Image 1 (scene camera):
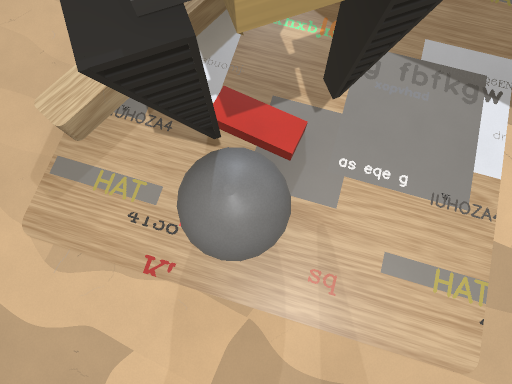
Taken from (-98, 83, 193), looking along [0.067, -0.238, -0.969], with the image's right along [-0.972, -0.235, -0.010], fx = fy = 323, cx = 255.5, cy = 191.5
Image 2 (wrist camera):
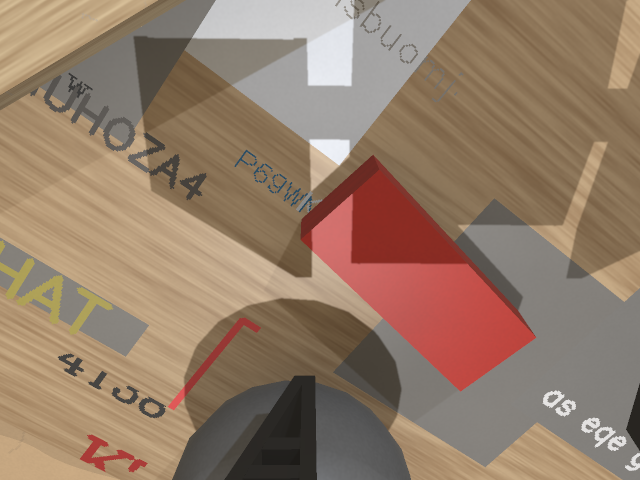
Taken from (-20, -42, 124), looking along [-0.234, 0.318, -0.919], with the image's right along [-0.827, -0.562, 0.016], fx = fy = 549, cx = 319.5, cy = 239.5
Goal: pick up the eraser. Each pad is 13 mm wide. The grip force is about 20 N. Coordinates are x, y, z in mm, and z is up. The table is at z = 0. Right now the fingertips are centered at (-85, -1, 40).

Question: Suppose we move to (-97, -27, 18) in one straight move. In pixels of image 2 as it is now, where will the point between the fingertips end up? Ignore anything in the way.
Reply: (566, 281)

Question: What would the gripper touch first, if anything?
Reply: Nothing
